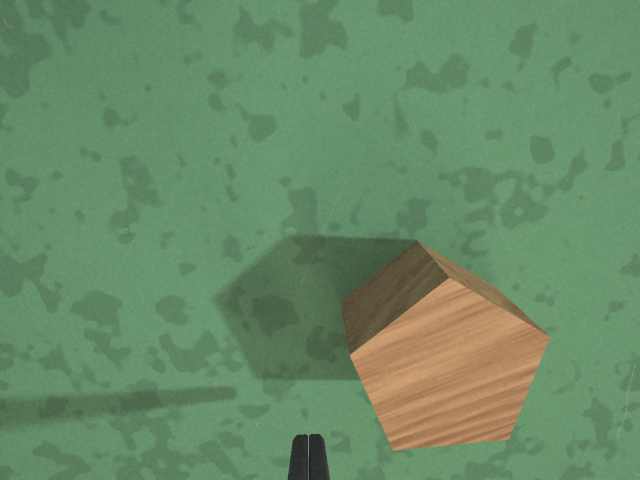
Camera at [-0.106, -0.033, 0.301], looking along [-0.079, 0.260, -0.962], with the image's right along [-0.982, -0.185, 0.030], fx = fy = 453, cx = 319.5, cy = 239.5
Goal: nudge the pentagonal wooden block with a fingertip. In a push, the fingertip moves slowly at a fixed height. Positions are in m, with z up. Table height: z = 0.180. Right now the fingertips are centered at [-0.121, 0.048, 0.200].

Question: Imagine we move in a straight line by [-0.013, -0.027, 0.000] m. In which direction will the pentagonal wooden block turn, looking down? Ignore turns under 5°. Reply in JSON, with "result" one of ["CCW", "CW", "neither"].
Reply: {"result": "CW"}

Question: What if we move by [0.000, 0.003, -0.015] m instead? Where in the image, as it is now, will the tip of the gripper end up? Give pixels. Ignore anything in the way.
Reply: [306, 412]

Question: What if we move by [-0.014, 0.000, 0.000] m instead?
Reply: [360, 446]

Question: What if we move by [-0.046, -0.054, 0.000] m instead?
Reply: [535, 275]

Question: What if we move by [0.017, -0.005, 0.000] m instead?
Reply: [248, 414]
